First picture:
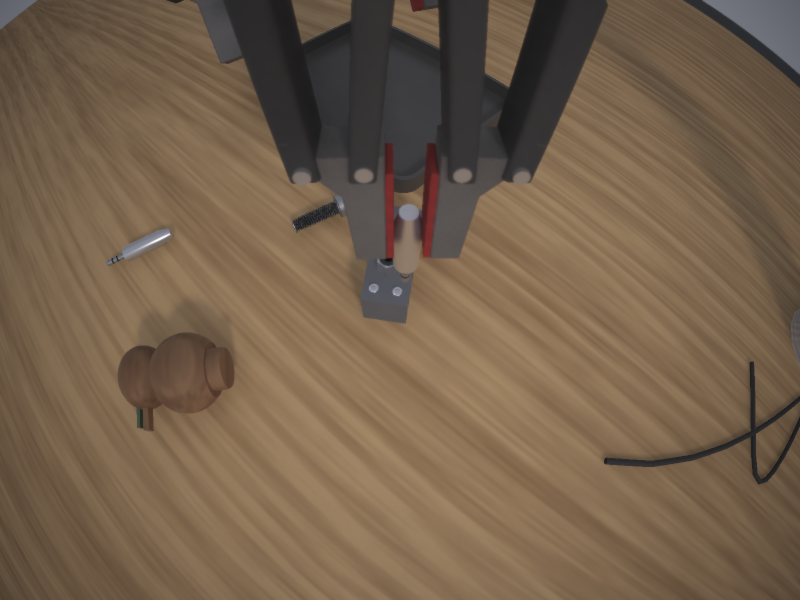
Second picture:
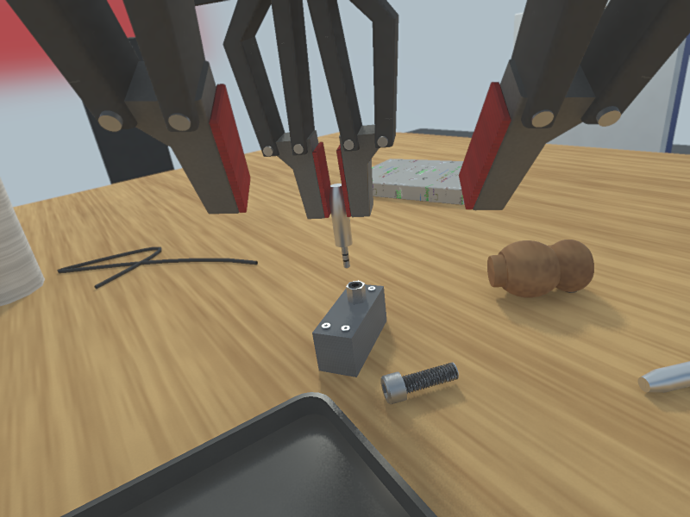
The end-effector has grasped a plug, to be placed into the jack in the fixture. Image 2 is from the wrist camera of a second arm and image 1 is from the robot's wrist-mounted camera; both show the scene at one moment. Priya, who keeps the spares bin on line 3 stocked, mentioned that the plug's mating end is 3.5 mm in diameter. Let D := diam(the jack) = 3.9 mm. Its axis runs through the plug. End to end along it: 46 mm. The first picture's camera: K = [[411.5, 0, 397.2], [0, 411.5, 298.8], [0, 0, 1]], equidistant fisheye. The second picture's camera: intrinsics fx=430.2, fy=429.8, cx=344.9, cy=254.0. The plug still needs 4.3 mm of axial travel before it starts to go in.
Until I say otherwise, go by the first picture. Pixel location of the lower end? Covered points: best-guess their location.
[404, 278]
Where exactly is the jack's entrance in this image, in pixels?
[388, 257]
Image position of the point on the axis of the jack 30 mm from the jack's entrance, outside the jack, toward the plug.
[387, 217]
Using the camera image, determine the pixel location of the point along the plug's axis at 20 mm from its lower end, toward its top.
[406, 254]
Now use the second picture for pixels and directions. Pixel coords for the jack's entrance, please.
[355, 285]
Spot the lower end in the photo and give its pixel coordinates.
[347, 267]
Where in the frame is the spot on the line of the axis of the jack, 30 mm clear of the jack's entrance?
[348, 231]
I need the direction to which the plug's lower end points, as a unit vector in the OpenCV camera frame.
[0.12, 0.90, 0.41]
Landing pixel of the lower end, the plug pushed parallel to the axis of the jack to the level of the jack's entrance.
[347, 274]
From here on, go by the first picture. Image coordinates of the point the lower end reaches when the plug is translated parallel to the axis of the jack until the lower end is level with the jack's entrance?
[404, 283]
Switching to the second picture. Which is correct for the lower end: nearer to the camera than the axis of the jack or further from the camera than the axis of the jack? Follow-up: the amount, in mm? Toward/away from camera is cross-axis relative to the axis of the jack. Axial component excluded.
13 mm further
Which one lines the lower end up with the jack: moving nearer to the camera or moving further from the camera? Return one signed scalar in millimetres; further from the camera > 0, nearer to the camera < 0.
-13
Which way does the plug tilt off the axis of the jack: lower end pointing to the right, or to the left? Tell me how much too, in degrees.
0°
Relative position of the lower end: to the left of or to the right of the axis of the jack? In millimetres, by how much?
3 mm left
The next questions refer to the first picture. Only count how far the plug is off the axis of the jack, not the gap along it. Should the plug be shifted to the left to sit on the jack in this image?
Yes
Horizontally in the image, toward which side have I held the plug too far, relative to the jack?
The right.
